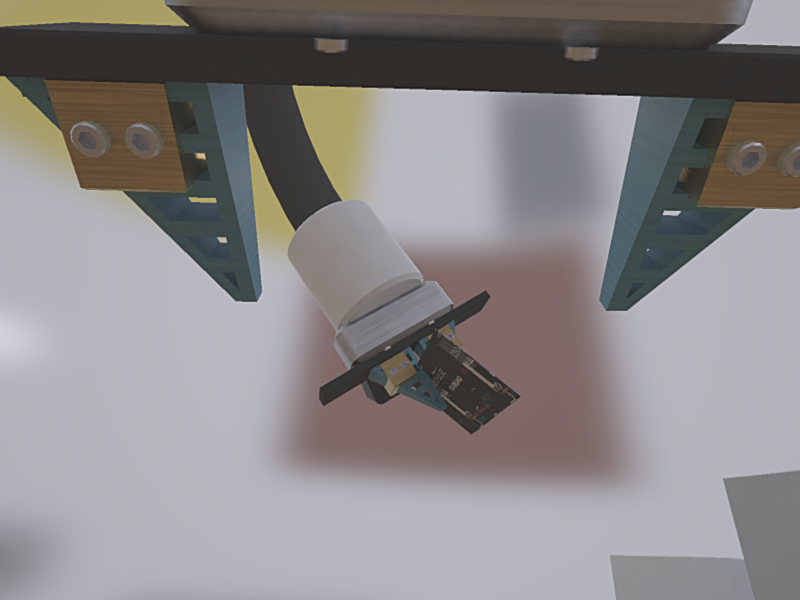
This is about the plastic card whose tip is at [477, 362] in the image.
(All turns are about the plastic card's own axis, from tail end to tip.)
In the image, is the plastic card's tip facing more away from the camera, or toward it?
Toward

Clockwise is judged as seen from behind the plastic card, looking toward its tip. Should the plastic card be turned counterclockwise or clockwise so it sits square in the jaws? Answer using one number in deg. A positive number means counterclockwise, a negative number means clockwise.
17

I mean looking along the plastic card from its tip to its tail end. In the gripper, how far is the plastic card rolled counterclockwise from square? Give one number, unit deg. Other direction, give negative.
17

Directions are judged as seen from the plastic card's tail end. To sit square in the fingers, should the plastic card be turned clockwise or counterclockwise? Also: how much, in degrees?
17° counterclockwise
